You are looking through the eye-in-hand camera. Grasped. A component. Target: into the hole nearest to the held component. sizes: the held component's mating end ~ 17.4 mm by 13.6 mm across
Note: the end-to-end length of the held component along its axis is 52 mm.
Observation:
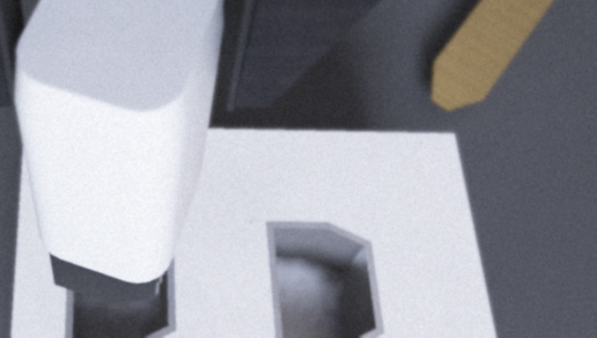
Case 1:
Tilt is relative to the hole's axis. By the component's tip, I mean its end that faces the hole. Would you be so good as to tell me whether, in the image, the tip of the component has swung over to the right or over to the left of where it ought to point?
It has swung 3° over to the right.

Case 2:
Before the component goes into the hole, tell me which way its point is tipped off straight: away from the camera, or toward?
Toward

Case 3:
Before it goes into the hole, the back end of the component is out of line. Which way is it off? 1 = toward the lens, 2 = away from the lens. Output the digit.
2

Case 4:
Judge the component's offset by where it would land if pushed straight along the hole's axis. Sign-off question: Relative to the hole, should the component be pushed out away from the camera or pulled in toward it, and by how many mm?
In toward the camera, 2 mm

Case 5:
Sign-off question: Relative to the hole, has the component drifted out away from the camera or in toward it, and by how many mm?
Out away from the camera, 2 mm

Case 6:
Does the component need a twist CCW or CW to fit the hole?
It needs a 20° twist CCW.

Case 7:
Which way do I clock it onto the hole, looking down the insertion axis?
Counterclockwise
